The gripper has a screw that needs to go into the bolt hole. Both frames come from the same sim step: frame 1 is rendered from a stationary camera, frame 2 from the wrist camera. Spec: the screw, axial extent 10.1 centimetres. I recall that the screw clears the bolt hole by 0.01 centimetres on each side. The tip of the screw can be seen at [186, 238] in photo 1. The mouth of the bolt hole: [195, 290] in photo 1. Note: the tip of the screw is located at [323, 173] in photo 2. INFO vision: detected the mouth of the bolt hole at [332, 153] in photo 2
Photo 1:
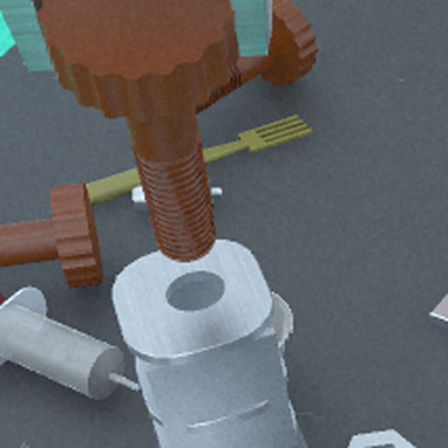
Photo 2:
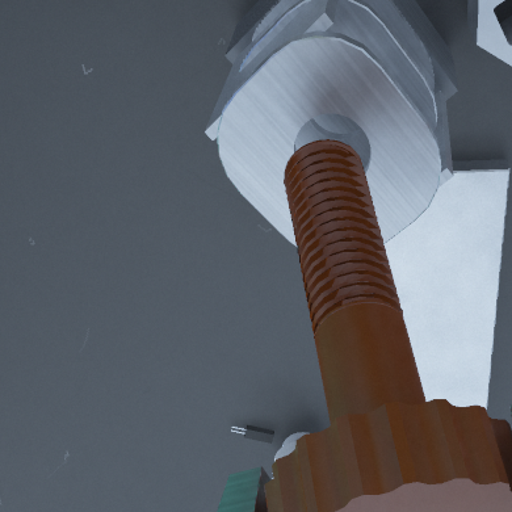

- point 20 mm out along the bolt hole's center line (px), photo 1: [183, 244]
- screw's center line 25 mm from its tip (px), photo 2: [340, 246]
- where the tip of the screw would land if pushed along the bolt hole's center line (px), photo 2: [328, 139]
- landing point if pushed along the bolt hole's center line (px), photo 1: [198, 283]

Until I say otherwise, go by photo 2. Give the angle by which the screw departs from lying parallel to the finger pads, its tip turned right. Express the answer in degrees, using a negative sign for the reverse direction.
-6

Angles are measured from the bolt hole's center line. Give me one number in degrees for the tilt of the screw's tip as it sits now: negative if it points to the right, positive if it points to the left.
+14°

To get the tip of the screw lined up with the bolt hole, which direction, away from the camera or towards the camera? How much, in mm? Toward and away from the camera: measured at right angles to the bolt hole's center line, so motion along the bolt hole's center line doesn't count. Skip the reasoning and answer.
3 mm away

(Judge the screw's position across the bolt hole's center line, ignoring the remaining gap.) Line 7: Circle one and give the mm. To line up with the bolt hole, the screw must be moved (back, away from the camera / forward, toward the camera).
Back, away from the camera, 3 mm

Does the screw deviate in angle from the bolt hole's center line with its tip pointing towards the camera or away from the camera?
towards

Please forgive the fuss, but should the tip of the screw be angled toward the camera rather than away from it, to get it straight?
No
